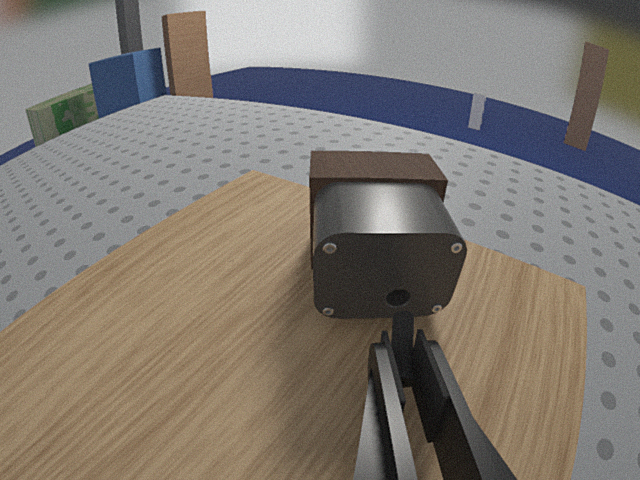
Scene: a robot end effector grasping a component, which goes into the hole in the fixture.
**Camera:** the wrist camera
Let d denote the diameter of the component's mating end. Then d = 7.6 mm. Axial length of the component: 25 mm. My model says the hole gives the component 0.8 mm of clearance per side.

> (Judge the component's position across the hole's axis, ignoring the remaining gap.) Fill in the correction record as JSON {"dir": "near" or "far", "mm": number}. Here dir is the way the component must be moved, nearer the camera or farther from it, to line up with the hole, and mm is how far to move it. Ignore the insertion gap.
{"dir": "far", "mm": 1.4}
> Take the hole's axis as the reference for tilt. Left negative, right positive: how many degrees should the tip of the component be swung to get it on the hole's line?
-13°
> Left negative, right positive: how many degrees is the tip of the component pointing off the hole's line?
13°
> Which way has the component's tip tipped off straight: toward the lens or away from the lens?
Toward the lens, by 7°.
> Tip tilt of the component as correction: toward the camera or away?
As correction, the tip should be tilted 7° away from the camera.
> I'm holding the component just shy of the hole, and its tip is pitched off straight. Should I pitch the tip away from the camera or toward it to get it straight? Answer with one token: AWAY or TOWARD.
AWAY
